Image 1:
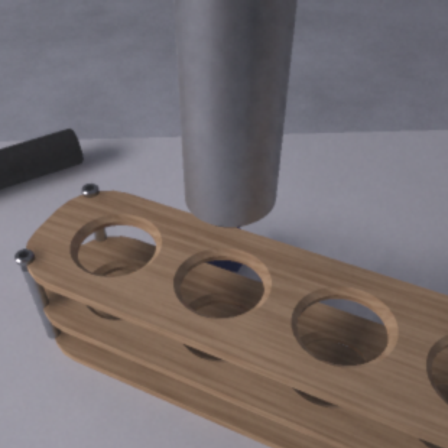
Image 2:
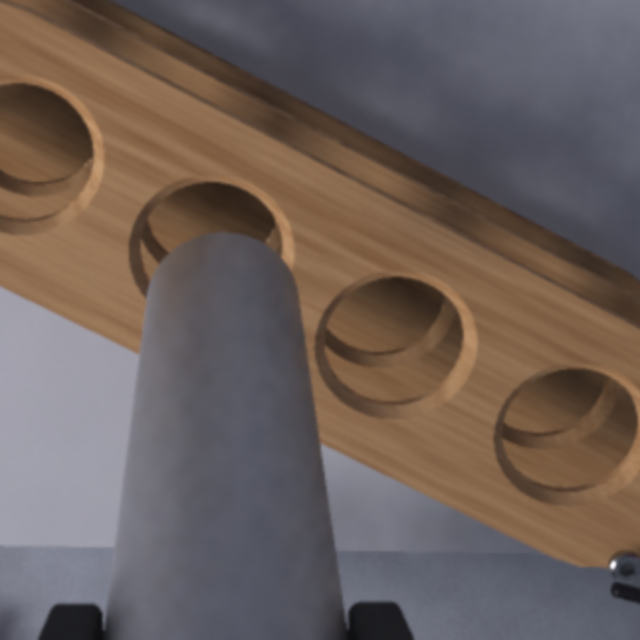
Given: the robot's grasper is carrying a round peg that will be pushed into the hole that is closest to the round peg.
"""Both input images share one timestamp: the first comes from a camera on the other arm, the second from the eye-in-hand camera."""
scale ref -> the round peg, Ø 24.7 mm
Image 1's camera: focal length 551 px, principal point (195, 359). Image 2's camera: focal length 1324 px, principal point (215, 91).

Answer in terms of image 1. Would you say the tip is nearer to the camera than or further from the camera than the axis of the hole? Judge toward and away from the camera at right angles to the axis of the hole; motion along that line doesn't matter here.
further
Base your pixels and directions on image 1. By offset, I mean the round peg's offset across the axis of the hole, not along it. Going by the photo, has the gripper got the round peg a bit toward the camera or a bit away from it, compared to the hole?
A bit away from the camera, 3.2 mm.
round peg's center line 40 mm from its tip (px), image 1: (233, 50)
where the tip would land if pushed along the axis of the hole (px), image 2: (222, 237)
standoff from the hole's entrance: 27.8 mm
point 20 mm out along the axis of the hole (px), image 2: (210, 296)
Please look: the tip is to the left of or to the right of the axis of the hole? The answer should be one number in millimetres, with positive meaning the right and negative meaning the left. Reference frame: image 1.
+1.9
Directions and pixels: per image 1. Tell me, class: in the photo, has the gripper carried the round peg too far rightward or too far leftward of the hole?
It has carried it too far rightward.
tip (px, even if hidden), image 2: (223, 298)
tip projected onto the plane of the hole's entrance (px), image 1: (228, 274)
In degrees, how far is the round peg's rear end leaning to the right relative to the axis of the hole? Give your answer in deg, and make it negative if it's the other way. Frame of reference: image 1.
0
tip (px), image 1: (230, 202)
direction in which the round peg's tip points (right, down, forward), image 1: [0.03, 0.59, 0.81]
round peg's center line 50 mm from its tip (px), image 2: (224, 458)
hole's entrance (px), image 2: (211, 252)
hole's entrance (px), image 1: (222, 281)
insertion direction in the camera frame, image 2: [0.00, -0.25, 0.97]
